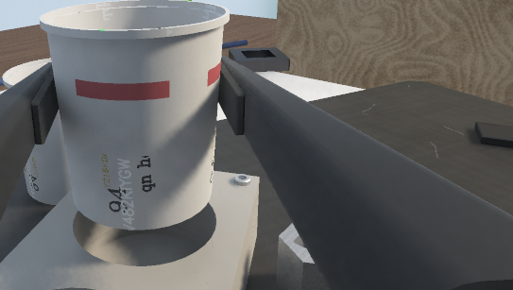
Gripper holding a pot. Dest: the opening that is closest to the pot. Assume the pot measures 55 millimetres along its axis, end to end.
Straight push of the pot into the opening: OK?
Yes. It's lined up and straight, so guide it straight in.
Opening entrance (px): [144, 217]
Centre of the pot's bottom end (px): [142, 188]
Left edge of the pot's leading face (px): [73, 191]
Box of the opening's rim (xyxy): [73, 182, 216, 265]
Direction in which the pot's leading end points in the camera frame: [0.03, 0.95, 0.30]
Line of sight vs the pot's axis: 59.6°
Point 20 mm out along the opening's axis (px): [142, 161]
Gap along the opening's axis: 11 mm
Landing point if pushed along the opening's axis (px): [143, 218]
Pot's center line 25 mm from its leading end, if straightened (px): [139, 114]
